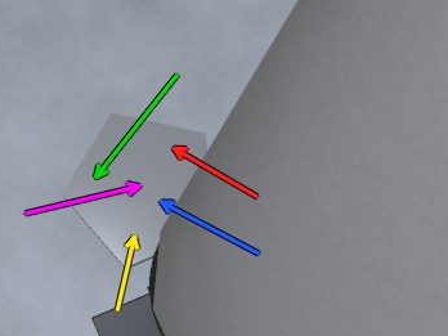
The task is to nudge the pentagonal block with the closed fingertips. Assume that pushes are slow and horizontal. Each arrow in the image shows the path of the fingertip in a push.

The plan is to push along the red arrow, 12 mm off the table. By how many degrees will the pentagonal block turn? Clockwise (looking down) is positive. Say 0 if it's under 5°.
-29
